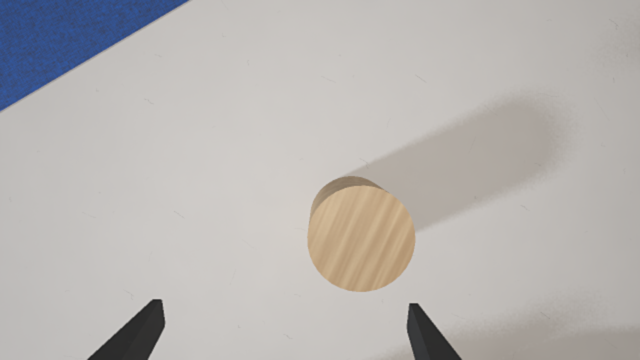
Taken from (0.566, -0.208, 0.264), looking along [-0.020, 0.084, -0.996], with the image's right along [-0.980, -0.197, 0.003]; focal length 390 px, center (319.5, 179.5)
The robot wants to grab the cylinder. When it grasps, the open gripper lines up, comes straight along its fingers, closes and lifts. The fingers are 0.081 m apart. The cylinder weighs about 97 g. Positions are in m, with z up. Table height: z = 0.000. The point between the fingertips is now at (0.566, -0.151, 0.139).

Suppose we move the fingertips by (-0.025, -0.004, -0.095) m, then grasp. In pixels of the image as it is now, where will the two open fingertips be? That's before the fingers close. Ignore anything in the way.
(272, 243) and (413, 245)

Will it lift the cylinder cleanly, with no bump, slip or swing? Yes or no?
Yes
